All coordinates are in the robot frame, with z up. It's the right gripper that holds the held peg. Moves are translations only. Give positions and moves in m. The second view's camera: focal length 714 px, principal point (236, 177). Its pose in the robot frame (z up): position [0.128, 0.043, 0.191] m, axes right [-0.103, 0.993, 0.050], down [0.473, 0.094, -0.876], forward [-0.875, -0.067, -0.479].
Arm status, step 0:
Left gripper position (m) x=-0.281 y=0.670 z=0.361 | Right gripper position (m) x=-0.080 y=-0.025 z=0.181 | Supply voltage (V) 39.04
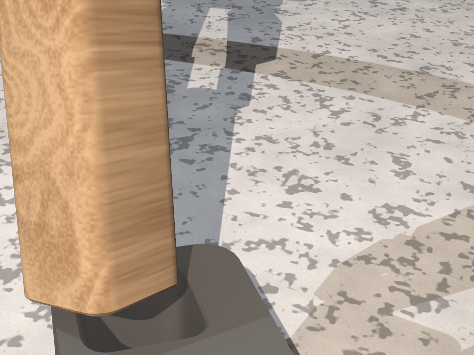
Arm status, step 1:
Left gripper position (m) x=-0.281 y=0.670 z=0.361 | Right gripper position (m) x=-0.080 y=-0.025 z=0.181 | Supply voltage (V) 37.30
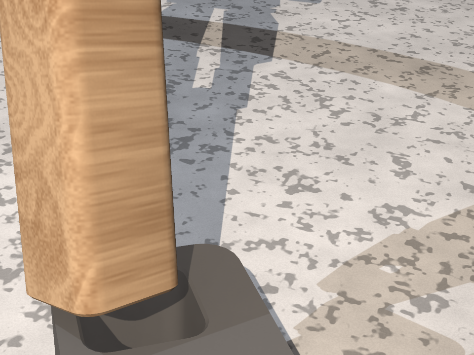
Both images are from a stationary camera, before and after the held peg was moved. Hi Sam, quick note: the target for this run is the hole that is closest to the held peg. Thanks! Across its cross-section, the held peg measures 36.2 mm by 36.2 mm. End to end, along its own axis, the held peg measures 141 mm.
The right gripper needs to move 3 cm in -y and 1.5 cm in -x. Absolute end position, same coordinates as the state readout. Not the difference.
x=-0.095 y=-0.055 z=0.181
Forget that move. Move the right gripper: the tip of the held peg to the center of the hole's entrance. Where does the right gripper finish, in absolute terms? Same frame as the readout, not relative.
x=-0.085 y=-0.015 z=0.174
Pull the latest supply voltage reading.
37.30 V
